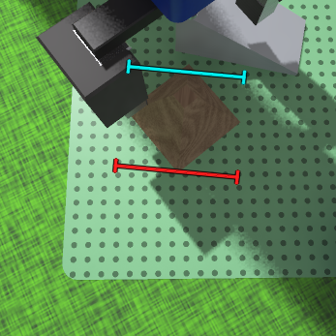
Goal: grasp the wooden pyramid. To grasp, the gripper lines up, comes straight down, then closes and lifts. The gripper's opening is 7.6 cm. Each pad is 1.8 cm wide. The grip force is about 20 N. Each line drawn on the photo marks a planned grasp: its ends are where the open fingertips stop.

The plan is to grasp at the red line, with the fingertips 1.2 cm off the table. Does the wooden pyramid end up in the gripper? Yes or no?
No
